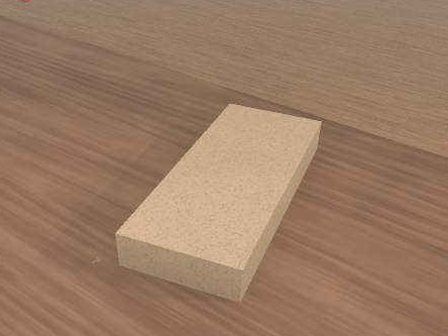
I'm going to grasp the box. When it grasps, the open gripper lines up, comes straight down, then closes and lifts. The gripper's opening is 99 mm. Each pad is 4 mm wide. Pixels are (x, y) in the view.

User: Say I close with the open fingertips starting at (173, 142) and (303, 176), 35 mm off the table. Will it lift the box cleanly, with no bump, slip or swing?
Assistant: No
